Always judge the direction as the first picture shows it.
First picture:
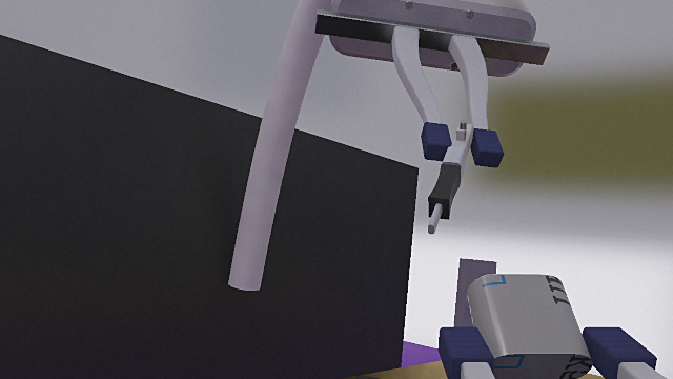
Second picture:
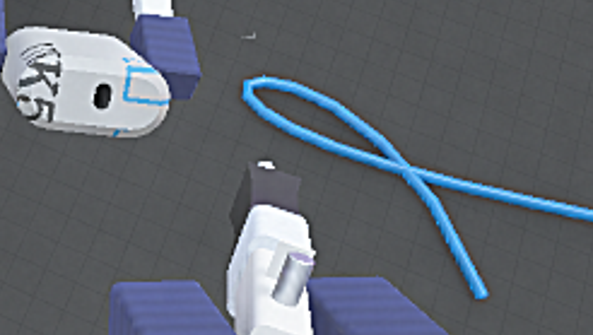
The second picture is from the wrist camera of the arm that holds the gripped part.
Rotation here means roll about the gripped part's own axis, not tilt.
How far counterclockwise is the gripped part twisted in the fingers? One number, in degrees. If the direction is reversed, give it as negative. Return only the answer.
15
